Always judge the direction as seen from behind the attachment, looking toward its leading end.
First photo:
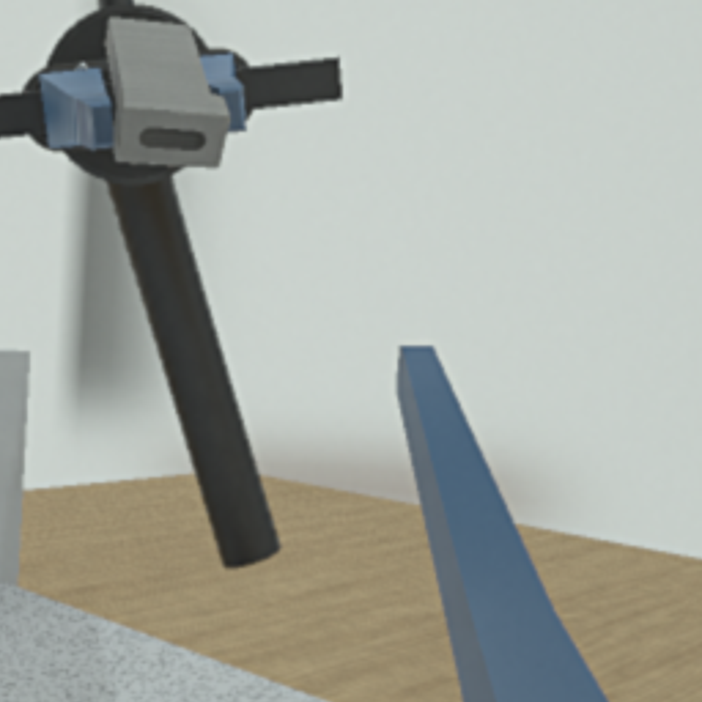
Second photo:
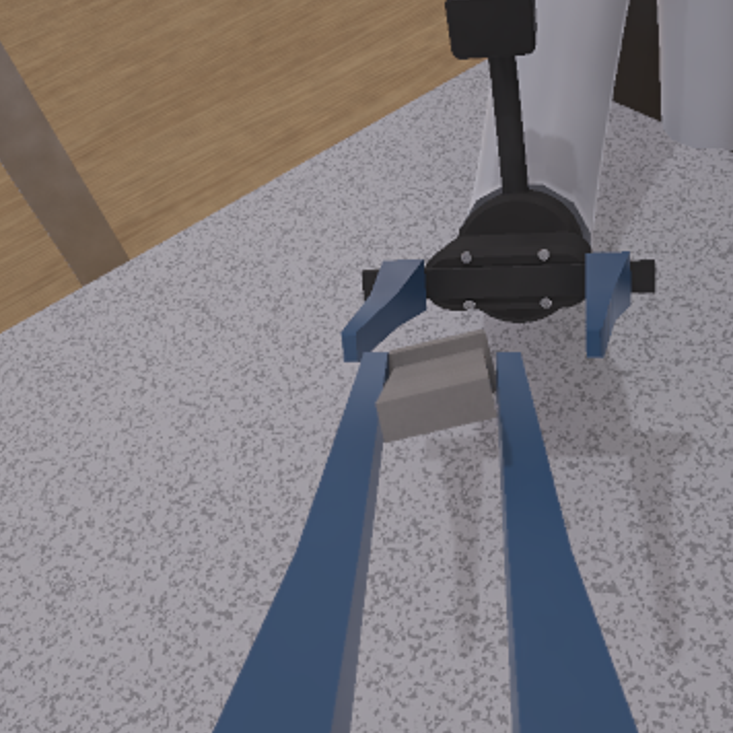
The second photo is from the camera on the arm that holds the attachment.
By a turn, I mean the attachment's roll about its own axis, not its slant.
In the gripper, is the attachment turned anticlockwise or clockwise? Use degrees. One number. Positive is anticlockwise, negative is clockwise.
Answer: 13.1
